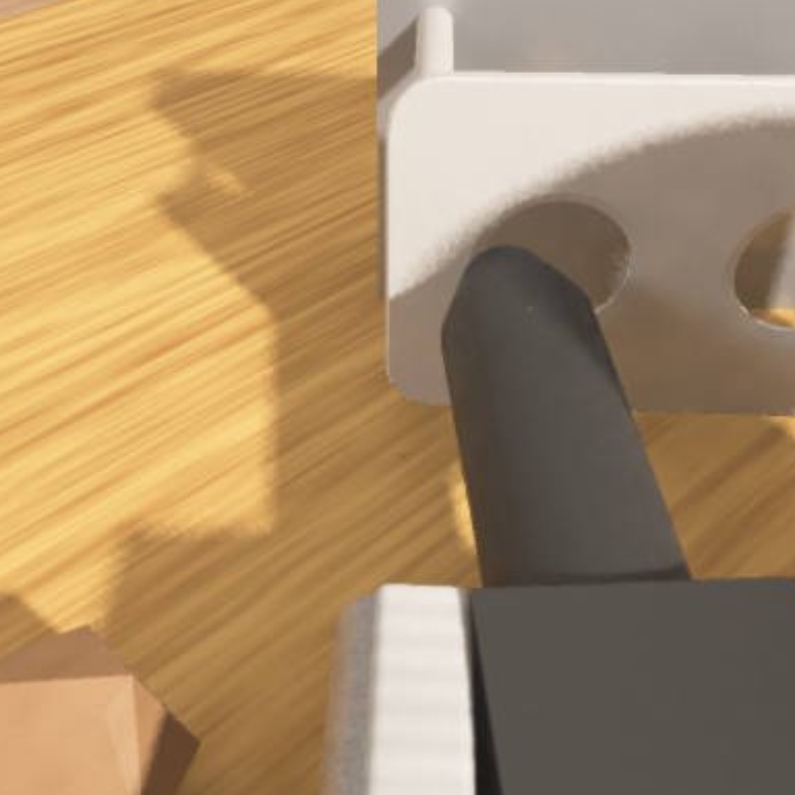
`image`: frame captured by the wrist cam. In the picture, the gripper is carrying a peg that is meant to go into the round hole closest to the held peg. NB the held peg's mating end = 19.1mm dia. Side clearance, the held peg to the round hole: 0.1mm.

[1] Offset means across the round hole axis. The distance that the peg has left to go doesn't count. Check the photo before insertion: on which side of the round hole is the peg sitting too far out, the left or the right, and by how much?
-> The left, 6.9 mm
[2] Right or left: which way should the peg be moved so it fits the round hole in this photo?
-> right
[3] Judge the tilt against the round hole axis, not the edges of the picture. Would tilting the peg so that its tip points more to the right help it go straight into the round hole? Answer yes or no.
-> yes
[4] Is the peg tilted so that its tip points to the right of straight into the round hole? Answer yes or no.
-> no
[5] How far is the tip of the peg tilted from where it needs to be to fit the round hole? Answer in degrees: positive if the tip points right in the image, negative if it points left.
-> -6°
